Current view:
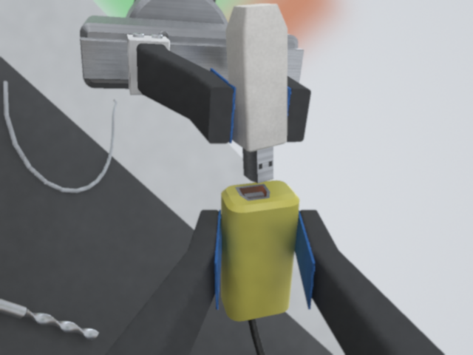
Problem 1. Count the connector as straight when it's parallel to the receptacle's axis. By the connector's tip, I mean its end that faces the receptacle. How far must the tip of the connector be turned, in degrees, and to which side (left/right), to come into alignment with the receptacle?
4 degrees, left
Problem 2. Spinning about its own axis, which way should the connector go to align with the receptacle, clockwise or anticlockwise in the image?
It should go clockwise.
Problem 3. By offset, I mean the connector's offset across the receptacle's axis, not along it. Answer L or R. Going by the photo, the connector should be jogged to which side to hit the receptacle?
L
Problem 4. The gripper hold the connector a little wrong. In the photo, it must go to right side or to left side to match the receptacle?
Left side
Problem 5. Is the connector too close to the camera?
Yes.
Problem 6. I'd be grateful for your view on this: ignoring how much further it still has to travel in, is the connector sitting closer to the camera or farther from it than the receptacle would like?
closer
